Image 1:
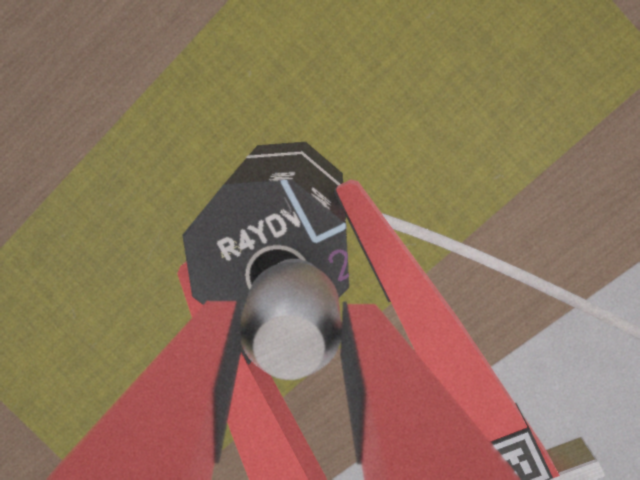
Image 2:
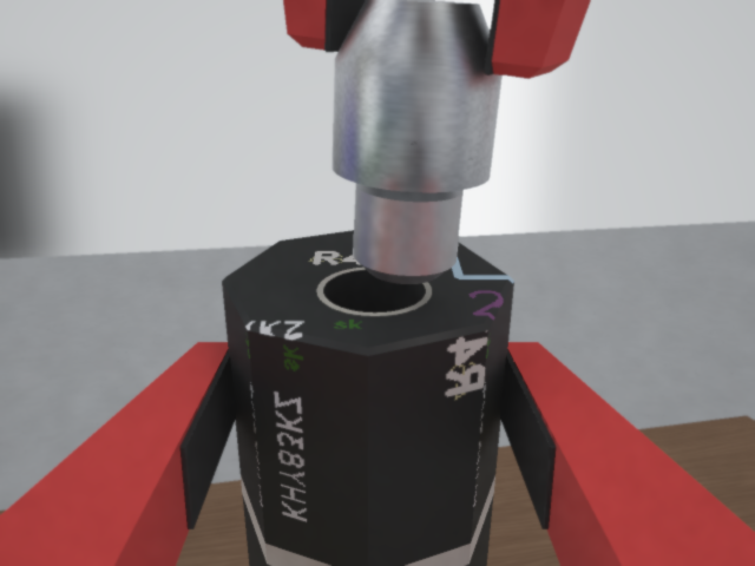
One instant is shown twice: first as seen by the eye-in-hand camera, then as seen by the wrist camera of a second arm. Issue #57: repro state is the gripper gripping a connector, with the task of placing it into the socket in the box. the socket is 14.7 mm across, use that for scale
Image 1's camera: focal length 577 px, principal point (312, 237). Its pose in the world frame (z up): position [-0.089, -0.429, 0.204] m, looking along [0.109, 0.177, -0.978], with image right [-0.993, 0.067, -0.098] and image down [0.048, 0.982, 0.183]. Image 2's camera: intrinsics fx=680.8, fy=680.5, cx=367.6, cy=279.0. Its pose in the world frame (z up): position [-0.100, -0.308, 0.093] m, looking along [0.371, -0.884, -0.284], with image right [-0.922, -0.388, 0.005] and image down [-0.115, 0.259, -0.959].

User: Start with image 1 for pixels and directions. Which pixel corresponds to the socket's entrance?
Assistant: (278, 276)

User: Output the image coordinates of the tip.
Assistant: (295, 283)

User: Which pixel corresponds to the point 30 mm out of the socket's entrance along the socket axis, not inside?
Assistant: (263, 331)

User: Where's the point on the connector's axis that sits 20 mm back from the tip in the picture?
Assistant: (292, 316)

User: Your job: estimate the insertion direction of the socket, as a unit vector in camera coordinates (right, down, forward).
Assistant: [0.04, -0.30, 0.95]

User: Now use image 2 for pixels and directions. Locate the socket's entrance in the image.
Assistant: (374, 289)

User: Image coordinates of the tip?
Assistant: (403, 269)

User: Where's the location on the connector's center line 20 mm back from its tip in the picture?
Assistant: (414, 123)

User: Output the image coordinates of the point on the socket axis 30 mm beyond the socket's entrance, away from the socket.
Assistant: (375, 72)

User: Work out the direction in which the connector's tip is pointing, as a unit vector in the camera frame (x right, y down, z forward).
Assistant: [-0.05, 0.92, 0.40]

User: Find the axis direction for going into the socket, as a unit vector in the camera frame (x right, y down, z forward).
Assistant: [0.00, 0.91, 0.41]

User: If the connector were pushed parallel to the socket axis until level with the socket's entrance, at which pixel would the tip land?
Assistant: (402, 296)

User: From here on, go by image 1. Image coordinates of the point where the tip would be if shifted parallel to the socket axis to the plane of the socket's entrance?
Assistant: (296, 277)

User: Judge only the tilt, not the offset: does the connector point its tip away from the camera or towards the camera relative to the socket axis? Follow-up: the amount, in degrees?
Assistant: 2° away

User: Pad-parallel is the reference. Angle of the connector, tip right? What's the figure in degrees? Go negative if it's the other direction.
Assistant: 2

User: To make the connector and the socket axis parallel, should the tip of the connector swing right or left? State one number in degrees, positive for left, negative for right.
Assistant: -2

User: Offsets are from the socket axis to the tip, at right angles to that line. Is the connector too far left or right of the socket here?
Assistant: right

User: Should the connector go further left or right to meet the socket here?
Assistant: left

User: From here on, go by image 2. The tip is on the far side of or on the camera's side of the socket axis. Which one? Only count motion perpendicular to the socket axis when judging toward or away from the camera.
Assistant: Camera's side

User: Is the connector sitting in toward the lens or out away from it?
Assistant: in
